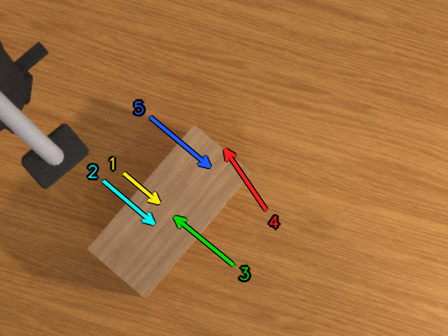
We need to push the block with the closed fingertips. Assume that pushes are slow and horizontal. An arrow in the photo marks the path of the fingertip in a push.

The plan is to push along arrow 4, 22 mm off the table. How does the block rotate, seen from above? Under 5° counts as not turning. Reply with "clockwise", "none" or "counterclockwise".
counterclockwise

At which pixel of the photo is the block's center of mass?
[169, 213]

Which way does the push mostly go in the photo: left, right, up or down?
up
